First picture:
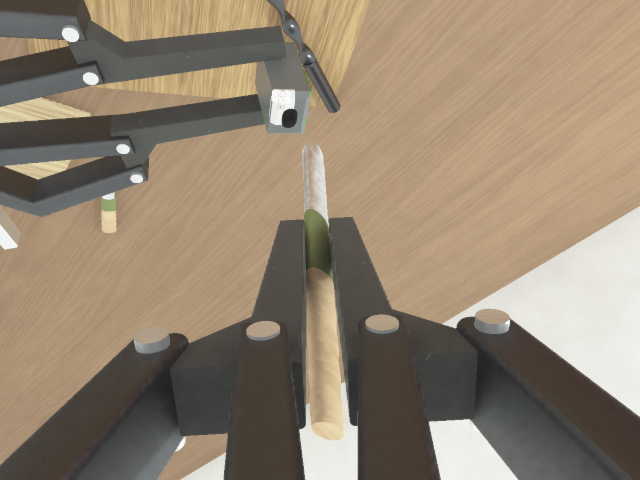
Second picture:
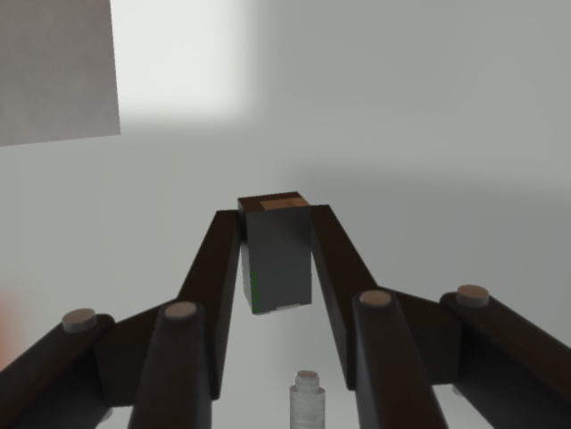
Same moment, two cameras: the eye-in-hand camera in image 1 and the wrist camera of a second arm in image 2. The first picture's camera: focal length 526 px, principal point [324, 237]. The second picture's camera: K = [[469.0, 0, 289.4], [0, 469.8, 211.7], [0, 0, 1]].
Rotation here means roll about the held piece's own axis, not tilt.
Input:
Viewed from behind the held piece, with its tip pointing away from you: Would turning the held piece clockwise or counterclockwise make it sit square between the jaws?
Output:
clockwise

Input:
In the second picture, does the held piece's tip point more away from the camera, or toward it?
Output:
toward

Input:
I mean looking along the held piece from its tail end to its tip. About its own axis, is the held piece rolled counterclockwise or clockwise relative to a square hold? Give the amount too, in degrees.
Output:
counterclockwise, 16 degrees
